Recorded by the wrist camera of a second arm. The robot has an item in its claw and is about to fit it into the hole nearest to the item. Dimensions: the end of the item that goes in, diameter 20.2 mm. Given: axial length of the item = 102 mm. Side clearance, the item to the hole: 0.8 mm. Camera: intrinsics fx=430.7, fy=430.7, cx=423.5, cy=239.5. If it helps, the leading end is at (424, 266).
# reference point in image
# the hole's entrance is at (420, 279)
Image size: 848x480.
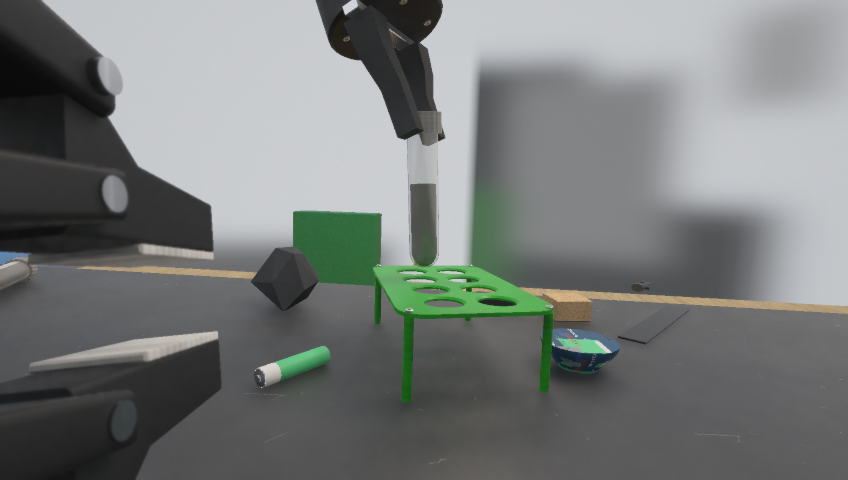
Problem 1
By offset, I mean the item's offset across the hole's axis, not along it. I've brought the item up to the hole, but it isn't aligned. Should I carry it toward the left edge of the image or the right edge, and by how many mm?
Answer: The left edge, 3 mm
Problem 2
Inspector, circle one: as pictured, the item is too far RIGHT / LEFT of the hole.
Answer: Right
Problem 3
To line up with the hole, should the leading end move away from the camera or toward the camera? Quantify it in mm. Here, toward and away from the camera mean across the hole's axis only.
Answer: Can't tell exactly from this view: probably between 6 mm toward and 9 mm away. I'd look again from closer, or from another side.
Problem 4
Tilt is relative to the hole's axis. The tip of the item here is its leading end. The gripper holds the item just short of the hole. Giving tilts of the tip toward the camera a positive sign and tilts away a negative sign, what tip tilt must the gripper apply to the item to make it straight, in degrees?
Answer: +5.6°
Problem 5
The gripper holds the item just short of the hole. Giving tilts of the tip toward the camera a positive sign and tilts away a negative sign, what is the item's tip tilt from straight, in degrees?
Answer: -5.6°
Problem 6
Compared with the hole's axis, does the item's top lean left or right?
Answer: left
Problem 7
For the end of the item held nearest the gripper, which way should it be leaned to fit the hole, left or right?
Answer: right
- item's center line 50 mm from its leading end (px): (423, 193)
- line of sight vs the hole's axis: 78.8°
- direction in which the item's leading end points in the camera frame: [0.02, 0.98, 0.20]
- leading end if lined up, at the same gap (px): (420, 267)
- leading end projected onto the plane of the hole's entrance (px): (424, 278)
